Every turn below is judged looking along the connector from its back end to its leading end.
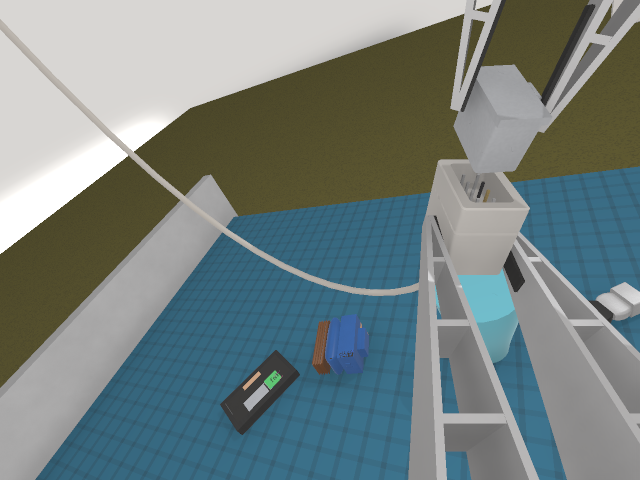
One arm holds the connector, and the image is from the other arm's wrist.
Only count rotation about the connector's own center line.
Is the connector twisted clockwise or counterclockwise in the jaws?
Counterclockwise
